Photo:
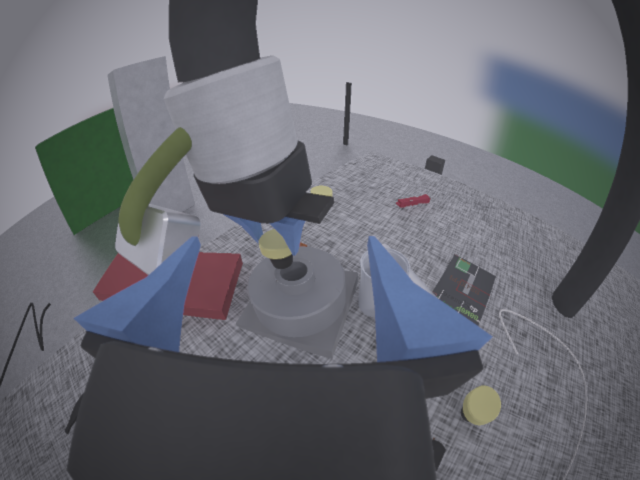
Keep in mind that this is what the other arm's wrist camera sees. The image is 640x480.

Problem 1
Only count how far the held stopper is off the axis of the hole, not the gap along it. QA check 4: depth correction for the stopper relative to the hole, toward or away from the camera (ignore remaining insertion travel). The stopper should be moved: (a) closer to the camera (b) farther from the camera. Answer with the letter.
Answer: a

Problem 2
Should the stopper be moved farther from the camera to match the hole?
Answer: No

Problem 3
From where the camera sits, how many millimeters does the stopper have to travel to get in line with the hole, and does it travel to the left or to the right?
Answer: 7.6 mm, to the right

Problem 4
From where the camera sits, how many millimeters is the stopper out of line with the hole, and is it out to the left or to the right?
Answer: 7.6 mm, to the left

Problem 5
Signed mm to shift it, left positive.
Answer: -7.6 mm
